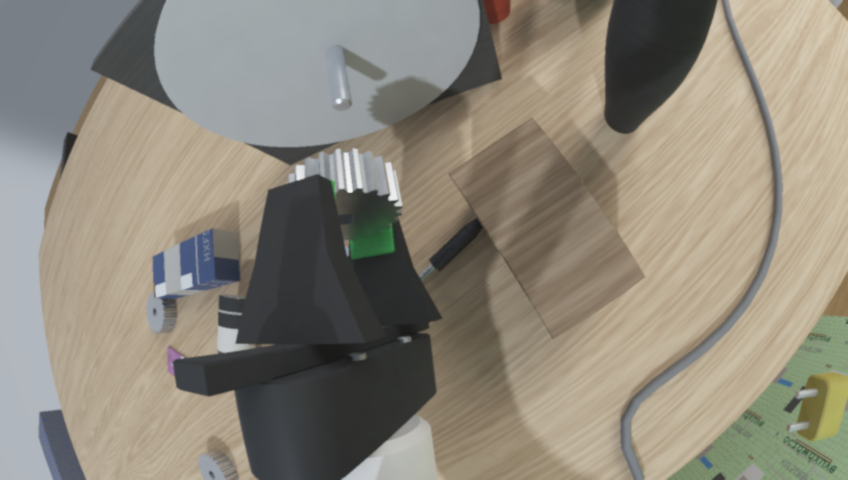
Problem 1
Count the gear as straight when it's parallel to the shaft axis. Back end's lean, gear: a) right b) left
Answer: b

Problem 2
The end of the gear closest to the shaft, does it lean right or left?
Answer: It leans right.

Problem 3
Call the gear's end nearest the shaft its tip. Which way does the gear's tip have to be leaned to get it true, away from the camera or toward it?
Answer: Toward

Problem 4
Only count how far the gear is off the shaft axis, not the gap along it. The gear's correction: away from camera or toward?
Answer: Toward the camera.

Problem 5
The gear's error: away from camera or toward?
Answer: Away from the camera.

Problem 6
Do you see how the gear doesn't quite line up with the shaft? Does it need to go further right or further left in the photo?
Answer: It needs to go further right.
